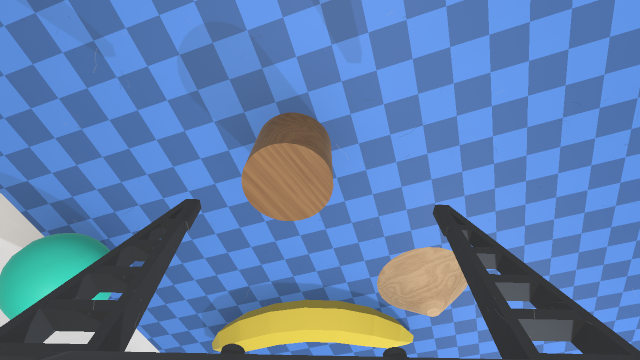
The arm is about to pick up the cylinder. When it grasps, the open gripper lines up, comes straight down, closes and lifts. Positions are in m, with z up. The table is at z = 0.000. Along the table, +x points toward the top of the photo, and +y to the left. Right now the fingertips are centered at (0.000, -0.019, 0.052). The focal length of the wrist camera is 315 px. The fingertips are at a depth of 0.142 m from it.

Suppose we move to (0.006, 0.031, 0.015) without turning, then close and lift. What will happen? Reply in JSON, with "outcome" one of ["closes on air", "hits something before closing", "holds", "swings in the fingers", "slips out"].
{"outcome": "hits something before closing"}

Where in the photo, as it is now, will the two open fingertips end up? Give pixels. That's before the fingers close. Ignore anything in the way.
(128, 153) and (322, 157)
